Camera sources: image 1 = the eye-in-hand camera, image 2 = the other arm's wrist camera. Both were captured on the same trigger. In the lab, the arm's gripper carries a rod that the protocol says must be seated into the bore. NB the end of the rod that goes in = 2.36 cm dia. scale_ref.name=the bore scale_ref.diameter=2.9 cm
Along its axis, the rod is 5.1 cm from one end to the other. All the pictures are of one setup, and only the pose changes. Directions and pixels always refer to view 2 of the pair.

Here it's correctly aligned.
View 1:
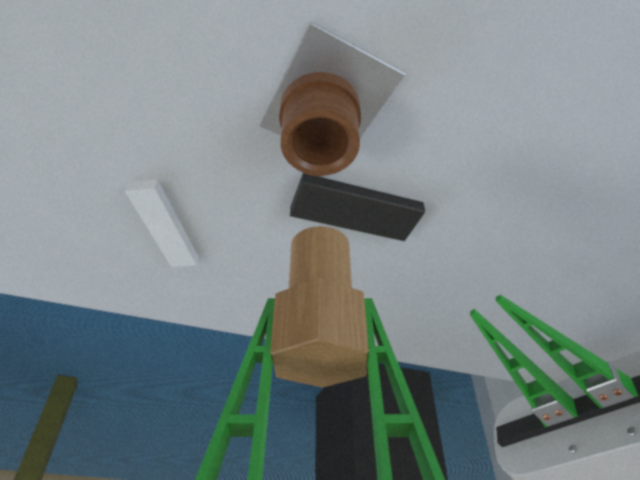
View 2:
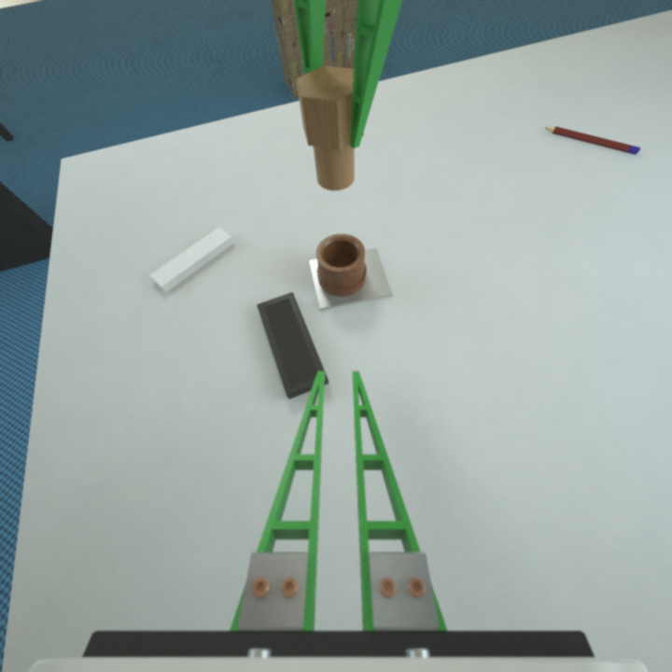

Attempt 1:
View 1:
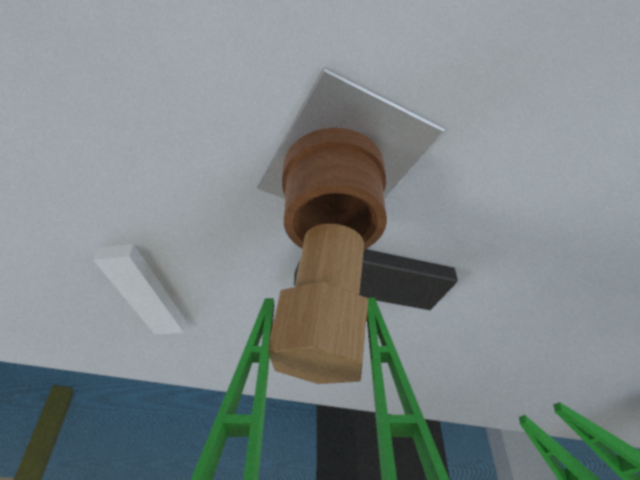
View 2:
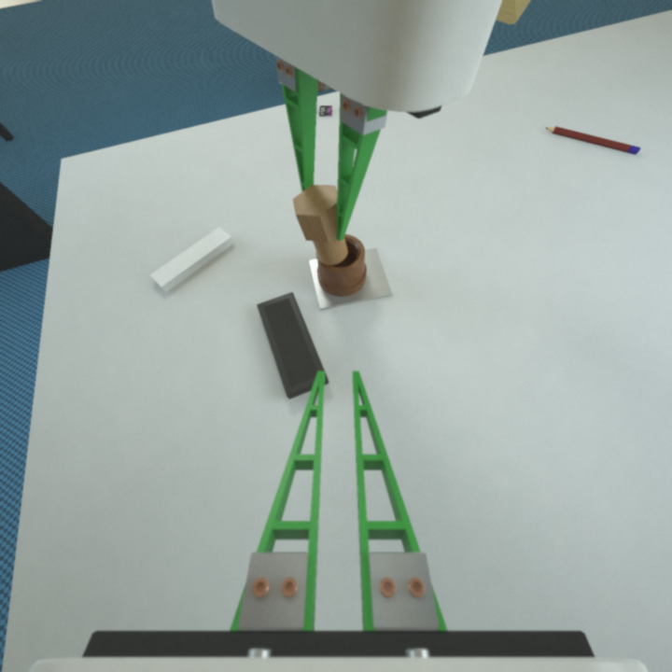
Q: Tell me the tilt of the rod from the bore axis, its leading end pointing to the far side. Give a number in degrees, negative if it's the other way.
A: -3
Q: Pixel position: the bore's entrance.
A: (340, 251)
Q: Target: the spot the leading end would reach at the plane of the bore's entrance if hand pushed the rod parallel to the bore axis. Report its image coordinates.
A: (333, 256)
